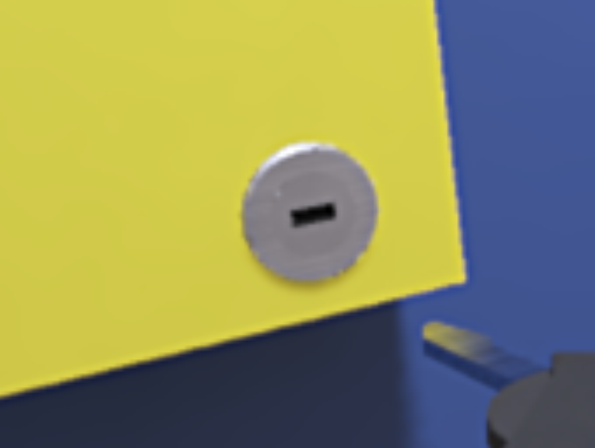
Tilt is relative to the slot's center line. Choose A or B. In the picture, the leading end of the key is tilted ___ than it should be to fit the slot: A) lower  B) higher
B
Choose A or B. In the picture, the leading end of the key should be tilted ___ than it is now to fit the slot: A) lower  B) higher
A
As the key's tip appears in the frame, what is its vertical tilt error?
Tip tilted up
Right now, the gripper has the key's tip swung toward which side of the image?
Left
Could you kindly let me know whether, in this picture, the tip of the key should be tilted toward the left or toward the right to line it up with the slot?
The tip should be tilted toward the right.
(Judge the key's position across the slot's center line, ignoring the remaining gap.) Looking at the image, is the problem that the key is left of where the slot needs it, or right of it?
It's right of it.
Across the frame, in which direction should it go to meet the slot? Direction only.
left
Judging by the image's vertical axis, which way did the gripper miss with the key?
Down
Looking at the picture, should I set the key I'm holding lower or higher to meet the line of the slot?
higher
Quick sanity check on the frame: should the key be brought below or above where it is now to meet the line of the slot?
Above
